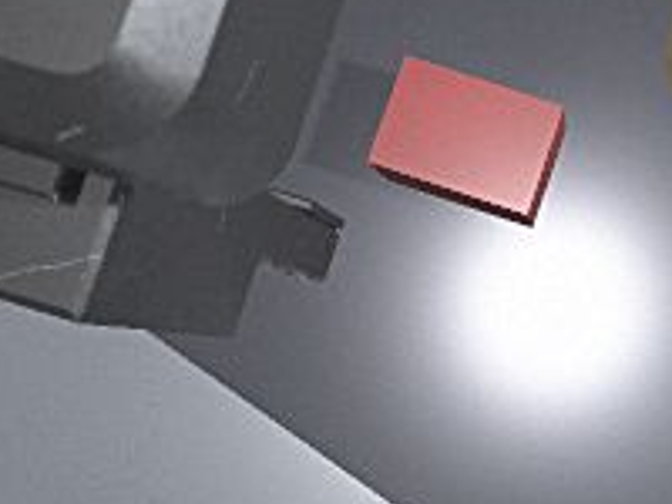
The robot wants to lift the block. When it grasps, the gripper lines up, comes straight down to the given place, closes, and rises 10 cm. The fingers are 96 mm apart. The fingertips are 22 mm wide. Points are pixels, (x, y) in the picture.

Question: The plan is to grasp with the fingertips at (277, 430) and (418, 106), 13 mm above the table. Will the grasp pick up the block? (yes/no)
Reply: no
